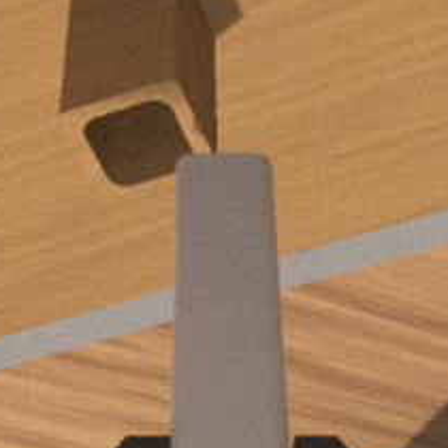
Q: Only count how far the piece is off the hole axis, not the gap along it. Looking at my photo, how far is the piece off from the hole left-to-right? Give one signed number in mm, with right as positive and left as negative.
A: +7.2 mm

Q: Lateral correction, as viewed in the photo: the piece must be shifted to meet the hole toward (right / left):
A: Left

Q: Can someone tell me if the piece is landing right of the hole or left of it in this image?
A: It's landing right of it.

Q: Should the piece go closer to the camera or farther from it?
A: Farther

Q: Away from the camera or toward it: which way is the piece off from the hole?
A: toward

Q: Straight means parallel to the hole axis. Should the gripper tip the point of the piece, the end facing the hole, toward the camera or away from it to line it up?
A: Toward the camera

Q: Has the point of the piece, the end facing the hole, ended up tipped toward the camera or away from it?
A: Away from it

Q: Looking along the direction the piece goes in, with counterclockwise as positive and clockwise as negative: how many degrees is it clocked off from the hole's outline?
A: -20°

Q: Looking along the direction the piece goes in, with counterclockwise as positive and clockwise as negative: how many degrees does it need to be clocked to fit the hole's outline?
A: 20°

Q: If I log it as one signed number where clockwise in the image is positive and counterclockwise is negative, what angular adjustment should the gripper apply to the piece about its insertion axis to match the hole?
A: -20°
